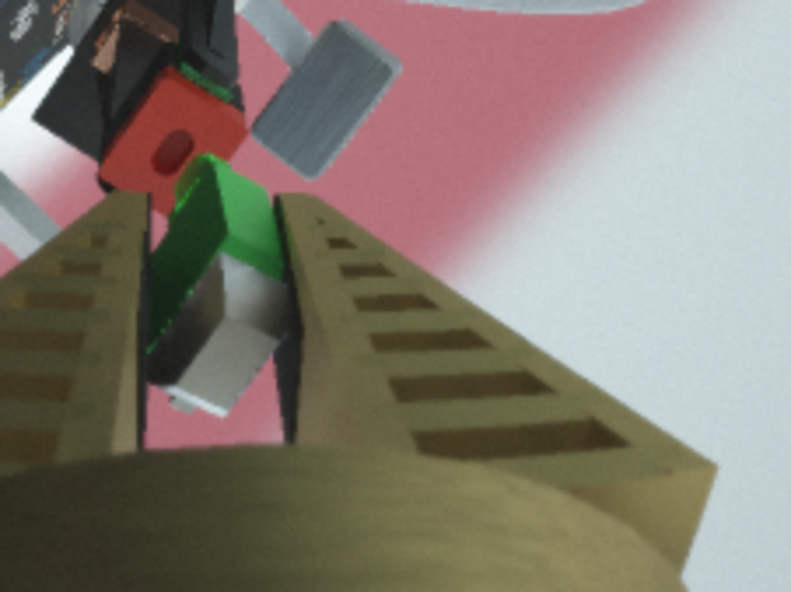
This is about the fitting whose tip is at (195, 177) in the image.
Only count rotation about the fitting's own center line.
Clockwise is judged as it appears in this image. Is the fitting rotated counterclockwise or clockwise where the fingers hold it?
Clockwise
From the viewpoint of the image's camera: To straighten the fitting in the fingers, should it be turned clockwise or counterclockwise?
Counterclockwise
